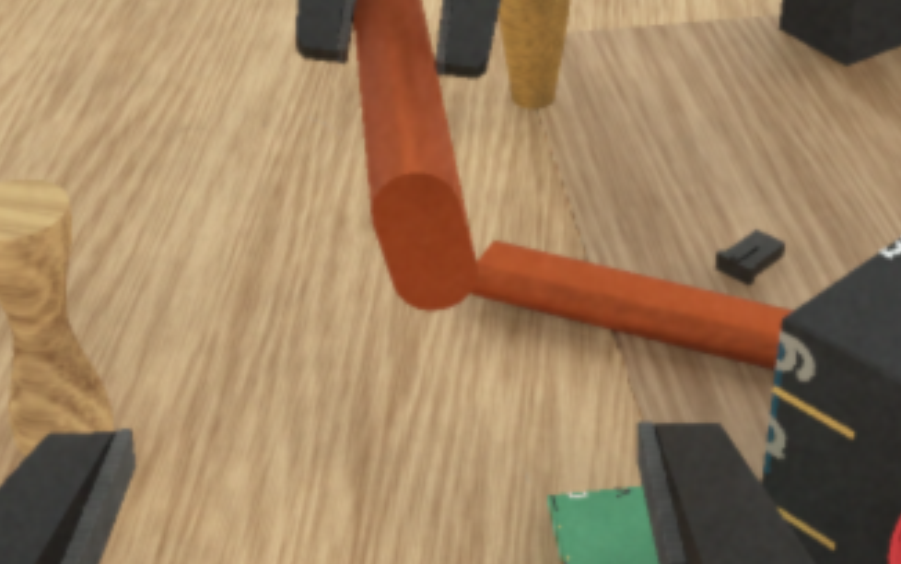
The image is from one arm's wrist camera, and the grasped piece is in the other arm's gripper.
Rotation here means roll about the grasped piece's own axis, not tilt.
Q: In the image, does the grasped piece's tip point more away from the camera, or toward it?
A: Toward

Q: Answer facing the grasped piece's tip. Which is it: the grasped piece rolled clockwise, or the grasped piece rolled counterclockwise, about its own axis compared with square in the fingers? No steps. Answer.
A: Counterclockwise
